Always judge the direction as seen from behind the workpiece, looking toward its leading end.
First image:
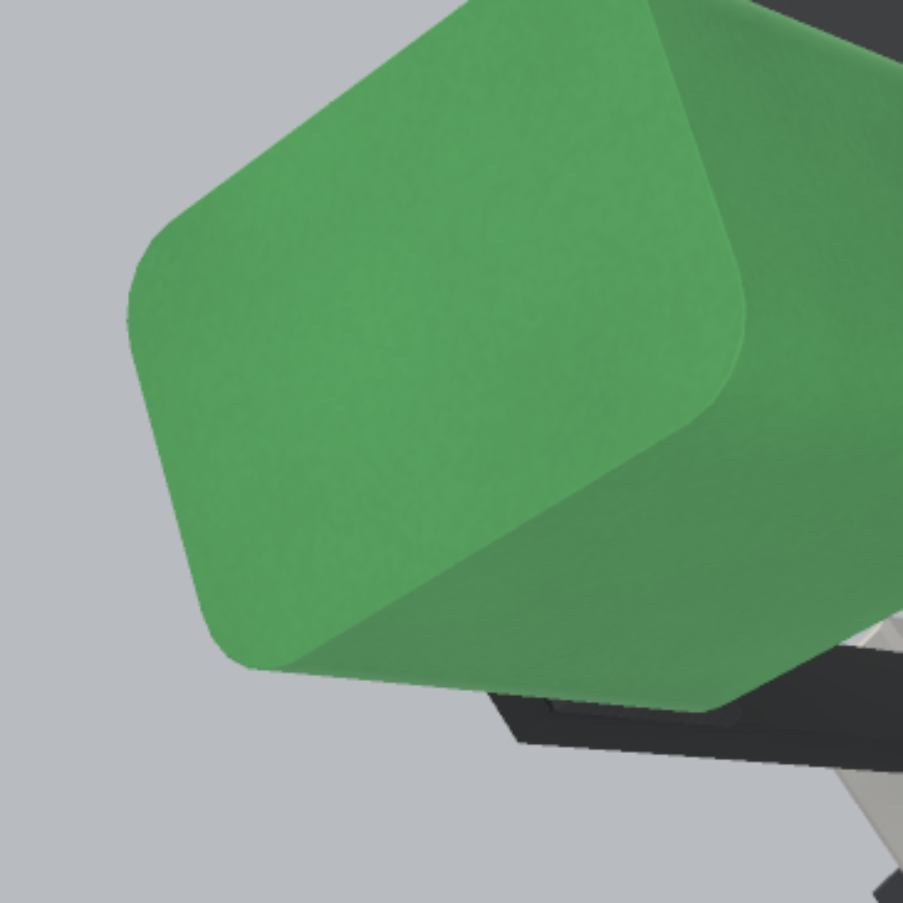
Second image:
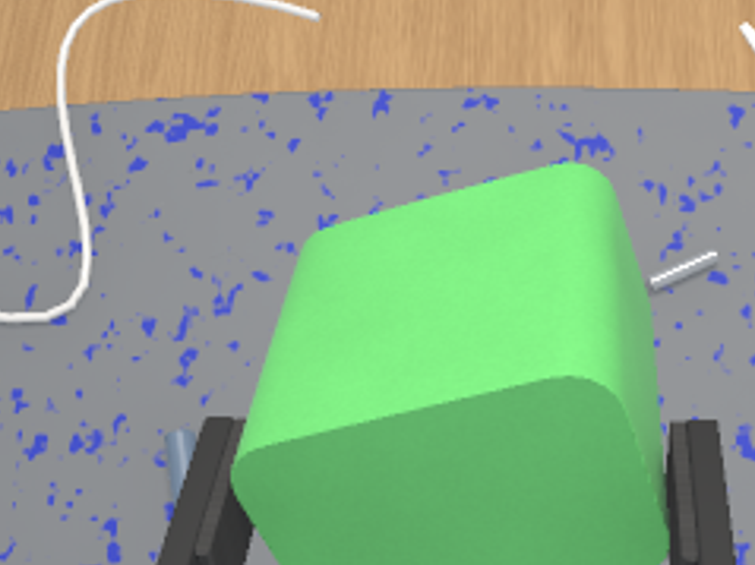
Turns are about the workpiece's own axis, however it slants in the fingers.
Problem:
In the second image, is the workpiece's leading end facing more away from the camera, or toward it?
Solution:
Away

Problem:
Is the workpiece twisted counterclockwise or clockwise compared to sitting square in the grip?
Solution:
Counterclockwise

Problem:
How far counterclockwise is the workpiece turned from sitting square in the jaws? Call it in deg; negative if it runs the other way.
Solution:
17

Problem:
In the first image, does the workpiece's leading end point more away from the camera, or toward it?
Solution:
Toward
